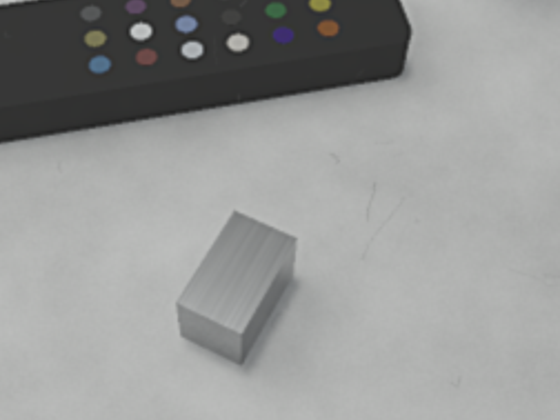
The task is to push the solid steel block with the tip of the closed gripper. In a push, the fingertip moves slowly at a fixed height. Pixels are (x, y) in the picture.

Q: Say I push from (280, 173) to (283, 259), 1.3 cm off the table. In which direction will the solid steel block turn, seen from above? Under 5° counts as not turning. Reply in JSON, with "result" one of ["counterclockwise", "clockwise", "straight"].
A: {"result": "clockwise"}

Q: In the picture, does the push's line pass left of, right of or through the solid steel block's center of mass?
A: Right of it

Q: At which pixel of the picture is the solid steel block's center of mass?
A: (237, 288)

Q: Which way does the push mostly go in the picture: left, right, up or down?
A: down
